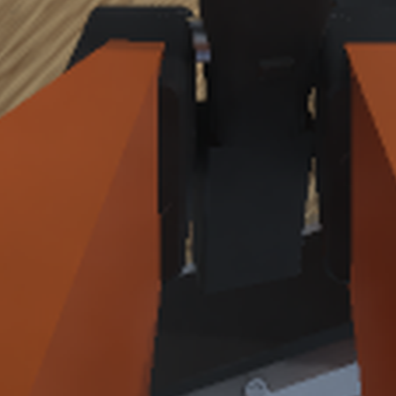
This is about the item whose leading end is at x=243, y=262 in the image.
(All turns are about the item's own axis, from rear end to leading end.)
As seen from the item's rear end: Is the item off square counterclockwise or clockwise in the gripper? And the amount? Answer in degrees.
counterclockwise, 15.3°
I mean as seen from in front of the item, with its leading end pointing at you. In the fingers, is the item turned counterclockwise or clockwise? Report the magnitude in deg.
clockwise, 15.3°
